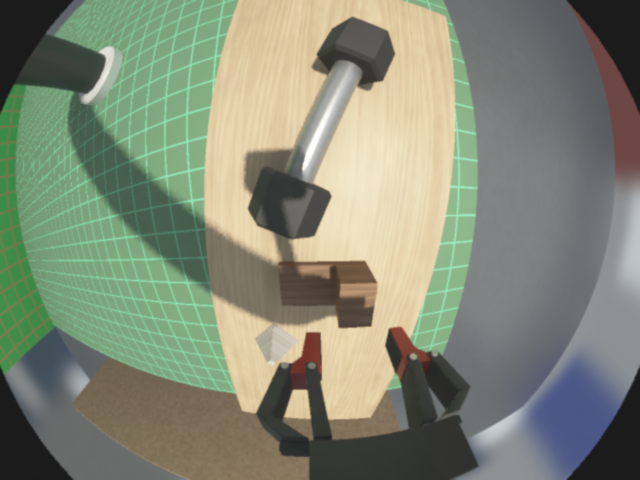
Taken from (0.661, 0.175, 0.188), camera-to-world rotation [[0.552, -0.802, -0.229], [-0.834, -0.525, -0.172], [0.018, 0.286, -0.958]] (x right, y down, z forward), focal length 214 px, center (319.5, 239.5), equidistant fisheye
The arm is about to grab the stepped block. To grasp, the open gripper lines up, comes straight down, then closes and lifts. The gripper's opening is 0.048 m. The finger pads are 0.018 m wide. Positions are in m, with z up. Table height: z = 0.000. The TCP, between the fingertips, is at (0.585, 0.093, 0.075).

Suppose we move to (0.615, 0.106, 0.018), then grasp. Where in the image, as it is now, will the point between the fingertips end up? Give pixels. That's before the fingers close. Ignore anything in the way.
(353, 267)

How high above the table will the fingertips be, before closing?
0.018 m

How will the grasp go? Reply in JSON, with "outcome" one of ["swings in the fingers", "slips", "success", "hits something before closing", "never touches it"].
{"outcome": "success"}

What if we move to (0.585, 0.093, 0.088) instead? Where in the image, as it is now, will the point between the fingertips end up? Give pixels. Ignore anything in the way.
(357, 352)

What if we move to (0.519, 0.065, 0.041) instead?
(331, 366)

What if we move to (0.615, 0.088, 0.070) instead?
(385, 309)

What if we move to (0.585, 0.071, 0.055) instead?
(370, 332)
